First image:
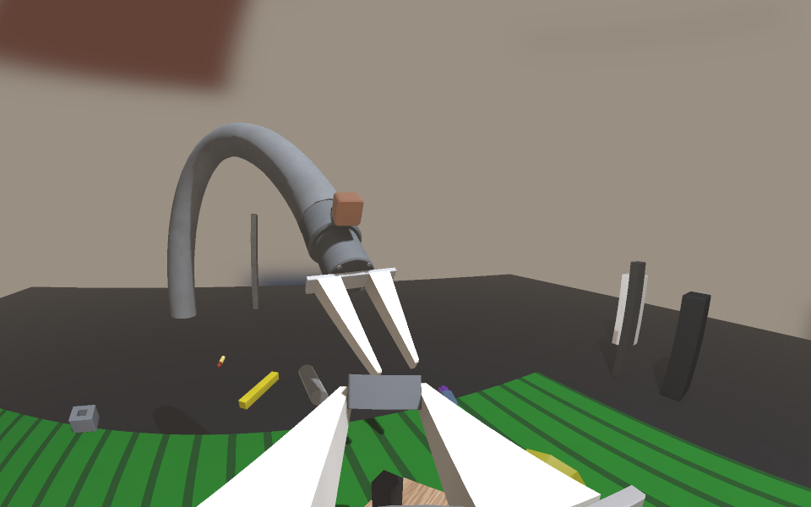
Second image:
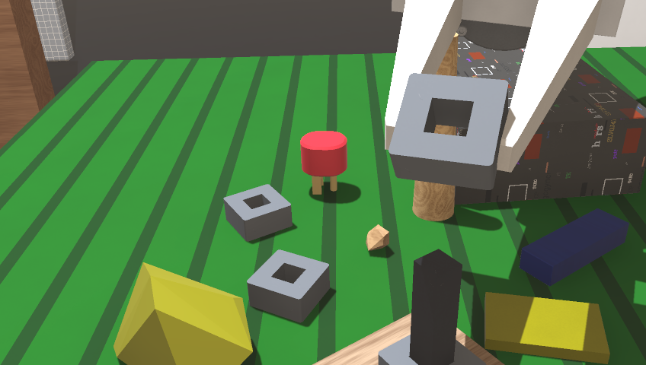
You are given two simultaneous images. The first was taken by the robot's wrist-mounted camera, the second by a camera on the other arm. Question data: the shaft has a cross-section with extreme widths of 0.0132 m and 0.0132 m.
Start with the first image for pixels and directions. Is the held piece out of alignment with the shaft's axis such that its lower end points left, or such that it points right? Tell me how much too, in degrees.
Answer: 0°

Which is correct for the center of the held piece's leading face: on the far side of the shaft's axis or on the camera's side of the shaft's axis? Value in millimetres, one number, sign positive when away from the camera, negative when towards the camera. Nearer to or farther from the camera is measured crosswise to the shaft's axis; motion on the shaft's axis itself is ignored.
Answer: +0.3

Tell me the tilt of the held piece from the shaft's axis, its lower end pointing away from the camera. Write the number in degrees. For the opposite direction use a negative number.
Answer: -32

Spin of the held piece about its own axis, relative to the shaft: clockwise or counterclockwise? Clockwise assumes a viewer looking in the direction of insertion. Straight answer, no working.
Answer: counterclockwise

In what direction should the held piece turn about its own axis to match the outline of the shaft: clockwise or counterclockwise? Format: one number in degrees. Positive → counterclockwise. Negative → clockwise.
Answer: -35

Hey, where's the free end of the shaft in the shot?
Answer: (387, 480)

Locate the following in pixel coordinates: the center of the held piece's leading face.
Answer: (383, 409)

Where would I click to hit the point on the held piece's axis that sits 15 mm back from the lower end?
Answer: (383, 379)

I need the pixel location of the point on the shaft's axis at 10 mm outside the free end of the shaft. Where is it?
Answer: (387, 468)

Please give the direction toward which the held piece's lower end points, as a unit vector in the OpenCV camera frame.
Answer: [0.01, 0.89, -0.45]

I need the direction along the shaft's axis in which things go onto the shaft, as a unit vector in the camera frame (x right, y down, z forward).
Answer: [-0.03, 0.99, 0.10]

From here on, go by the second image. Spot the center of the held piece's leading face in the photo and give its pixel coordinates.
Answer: (451, 143)

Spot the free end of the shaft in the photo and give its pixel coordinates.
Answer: (437, 262)

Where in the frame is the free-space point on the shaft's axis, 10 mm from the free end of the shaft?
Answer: (439, 241)

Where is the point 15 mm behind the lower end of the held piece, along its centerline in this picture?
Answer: (448, 118)

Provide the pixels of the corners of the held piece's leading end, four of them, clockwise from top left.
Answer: (415, 100), (508, 108), (492, 191), (394, 178)

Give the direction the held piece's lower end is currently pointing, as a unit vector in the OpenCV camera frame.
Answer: [0.23, 0.49, 0.84]

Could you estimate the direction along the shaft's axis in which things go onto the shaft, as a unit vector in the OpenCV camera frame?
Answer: [0.03, 0.87, 0.49]

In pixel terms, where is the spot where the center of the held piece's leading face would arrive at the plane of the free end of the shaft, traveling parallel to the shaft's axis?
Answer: (443, 264)

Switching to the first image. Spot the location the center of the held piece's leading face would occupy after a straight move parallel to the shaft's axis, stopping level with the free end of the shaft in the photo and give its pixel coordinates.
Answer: (383, 479)
